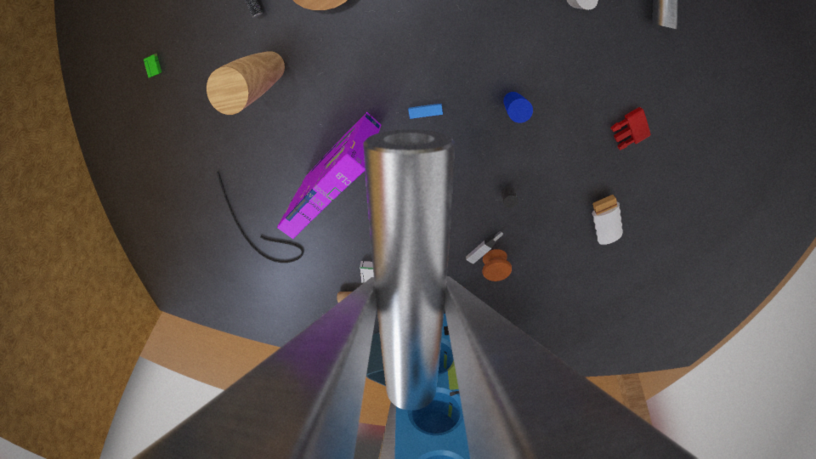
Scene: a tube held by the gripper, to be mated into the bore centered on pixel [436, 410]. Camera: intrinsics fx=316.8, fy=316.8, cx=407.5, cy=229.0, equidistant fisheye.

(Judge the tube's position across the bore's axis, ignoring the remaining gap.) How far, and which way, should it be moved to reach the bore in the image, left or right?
11.5 mm right

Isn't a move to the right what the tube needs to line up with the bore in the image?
Yes

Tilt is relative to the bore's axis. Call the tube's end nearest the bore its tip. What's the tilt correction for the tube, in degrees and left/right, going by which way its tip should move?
3° right

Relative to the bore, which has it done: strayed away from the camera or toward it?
away
